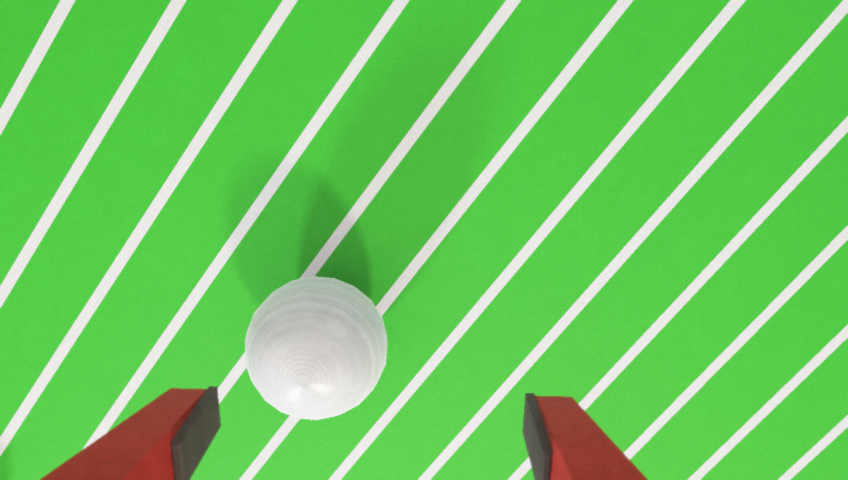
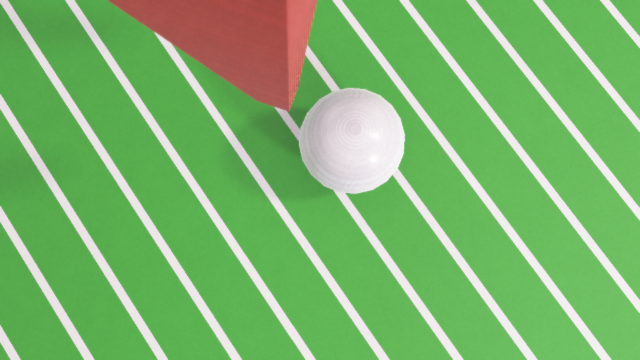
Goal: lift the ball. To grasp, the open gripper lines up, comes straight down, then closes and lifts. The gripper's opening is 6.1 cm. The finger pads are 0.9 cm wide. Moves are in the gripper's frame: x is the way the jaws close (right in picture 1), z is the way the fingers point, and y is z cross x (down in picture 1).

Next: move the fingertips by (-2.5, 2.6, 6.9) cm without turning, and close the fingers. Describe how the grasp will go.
It's held firmly, and lifts cleanly.

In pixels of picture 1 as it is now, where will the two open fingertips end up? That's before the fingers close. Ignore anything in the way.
(220, 359) and (408, 363)

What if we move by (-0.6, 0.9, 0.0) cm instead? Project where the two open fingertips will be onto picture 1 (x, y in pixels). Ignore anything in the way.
(192, 443) and (489, 449)

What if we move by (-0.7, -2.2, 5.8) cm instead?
(258, 227) and (473, 232)

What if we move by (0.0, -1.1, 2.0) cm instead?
(245, 317) and (513, 322)

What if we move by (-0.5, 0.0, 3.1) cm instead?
(241, 339) and (484, 344)
